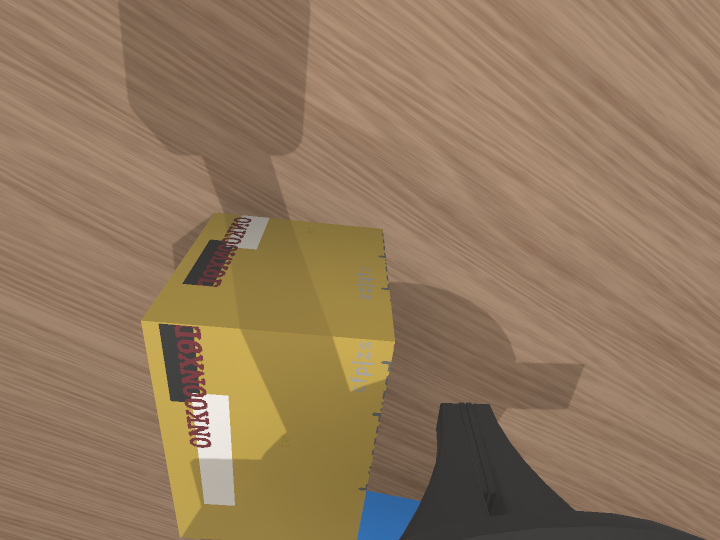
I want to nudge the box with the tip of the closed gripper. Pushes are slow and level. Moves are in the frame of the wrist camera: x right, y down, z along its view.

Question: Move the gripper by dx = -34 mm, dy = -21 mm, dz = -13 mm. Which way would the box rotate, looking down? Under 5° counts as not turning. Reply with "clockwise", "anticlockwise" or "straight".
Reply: anticlockwise

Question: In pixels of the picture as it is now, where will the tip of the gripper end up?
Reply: (335, 347)

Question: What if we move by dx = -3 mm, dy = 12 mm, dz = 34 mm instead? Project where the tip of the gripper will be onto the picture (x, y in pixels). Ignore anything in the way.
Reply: (432, 418)
